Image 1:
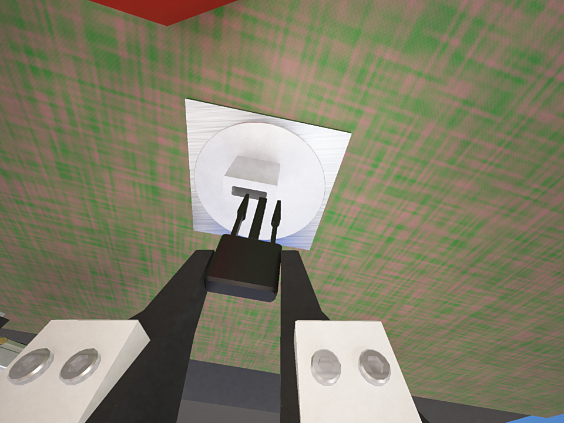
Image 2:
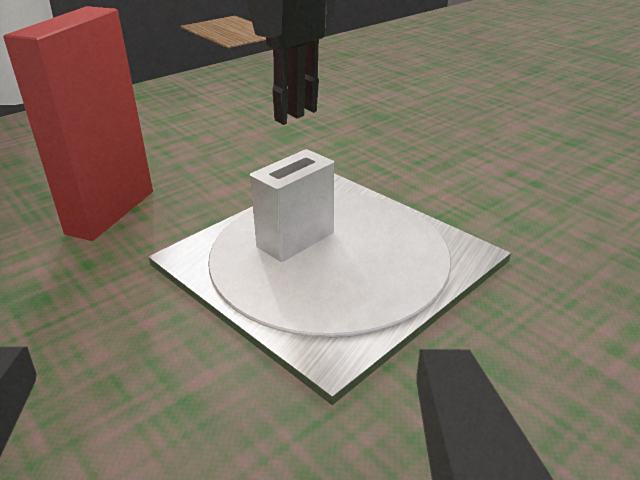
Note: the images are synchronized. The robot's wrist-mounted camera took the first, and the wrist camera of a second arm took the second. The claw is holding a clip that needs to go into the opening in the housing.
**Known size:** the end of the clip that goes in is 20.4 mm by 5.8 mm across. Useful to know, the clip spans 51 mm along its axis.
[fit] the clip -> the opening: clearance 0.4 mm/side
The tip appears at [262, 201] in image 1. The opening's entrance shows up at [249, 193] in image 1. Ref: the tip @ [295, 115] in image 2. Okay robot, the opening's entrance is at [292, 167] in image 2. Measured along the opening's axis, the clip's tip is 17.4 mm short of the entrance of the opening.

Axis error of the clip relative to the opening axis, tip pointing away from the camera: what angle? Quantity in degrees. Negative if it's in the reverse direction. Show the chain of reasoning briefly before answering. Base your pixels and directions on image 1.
If it were straight, the clip would be seen about 32° from end-on
It's seen about 37° from end-on
Its rear end leans 37 - 32 = 5° away from the camera, so its tip points towards the camera
Answer: -5
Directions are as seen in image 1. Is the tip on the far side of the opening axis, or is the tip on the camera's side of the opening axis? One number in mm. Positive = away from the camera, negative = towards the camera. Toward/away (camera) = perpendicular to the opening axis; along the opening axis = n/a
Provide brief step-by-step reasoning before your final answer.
Image 1: tip at [262, 201], opening at [249, 193]
Image 2: tip at [295, 115], opening at [292, 167]
Let g be the gap along the axis, d the offset away from image 1's camera, and s the offset to the right in image 1
s ≈ 8.4 mm
In image 1 it looks 1.4 mm out along the axis: 0.52 g + 0.85 d - 0.05 s = 1.4
In image 2 it looks 20.8 mm out along the axis: 0.89 g - 0.38 d + 0.26 s = 20.8
Solving: g = 17.3 mm, d = -8.4 mm
Answer: -8.4
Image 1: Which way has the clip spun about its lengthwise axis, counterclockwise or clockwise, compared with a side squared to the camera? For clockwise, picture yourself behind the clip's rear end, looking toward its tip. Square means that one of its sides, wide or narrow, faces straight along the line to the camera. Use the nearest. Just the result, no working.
Counterclockwise
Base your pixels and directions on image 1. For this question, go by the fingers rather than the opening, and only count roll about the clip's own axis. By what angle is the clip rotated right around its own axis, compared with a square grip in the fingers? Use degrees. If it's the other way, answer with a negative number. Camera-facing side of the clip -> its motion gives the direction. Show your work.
Across its tip, its midline runs from [245, 197] to [280, 204]
Square in the fingers, that would run from [245, 200] to [280, 202]
So it's rolled about 10° right
Answer: 10
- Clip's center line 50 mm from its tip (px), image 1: [240, 289]
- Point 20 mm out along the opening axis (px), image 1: [242, 212]
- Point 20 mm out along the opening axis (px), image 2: [290, 121]
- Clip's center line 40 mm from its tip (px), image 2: [296, 14]
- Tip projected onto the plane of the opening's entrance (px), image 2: [297, 154]
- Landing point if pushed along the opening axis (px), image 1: [266, 185]
